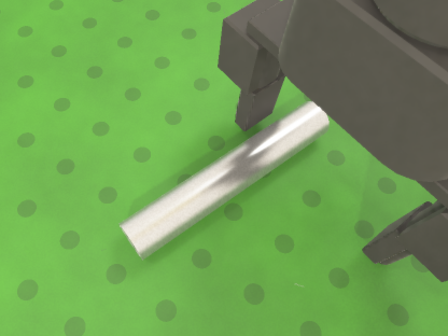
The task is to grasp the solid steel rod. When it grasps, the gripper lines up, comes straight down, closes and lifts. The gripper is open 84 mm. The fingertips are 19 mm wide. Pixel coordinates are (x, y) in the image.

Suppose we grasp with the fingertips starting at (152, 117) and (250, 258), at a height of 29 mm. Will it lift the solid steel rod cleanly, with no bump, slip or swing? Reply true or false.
false
